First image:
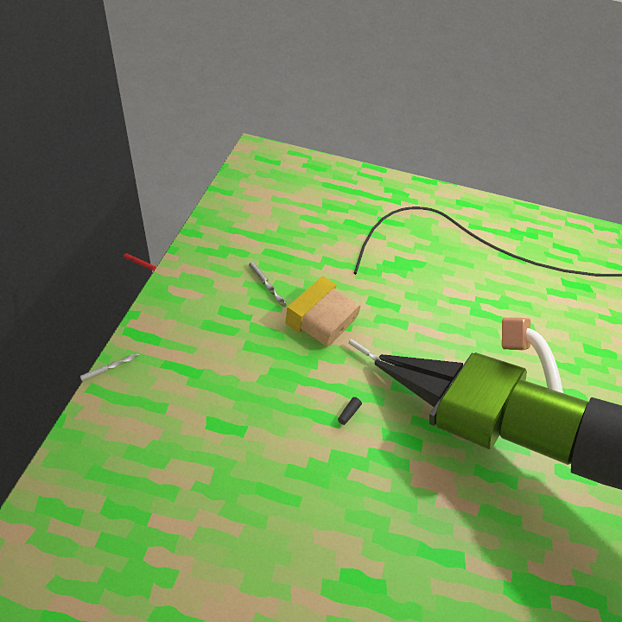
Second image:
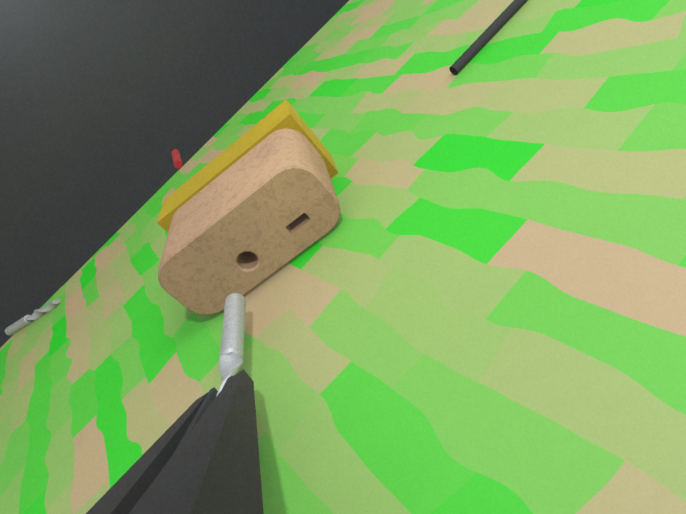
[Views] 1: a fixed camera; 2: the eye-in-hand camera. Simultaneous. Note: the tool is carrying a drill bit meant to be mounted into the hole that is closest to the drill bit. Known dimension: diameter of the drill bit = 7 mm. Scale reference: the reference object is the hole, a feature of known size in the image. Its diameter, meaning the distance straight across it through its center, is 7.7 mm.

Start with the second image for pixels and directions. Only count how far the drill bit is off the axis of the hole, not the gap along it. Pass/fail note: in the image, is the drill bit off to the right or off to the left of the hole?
Off to the left
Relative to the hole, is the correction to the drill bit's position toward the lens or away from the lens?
Toward the lens
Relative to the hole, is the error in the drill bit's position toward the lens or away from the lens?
Away from the lens
